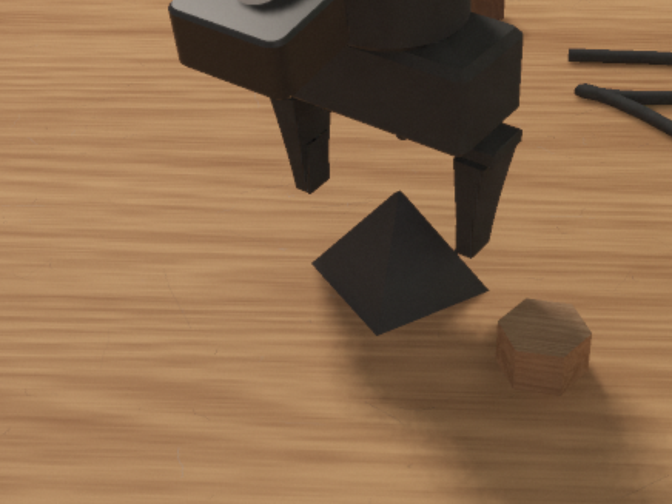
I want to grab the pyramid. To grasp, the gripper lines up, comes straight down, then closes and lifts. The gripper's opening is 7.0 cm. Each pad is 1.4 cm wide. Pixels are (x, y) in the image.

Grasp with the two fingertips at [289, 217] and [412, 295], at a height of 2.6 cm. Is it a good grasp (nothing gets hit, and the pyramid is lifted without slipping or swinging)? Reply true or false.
false
